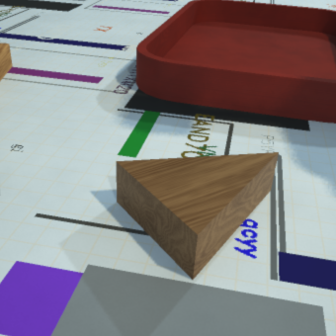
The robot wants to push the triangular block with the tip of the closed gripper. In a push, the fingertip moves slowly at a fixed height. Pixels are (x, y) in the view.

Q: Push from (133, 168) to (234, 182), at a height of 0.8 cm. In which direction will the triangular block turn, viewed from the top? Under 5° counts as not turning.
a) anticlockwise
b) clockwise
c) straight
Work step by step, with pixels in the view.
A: In the view, it goes mostly right.
The center of mass is at (197, 199). Projected to the push's height, it's at (196, 206).
The push's line passes above the center of mass.
Pushing right, above the center of mass, turns it clockwise.
Answer: b
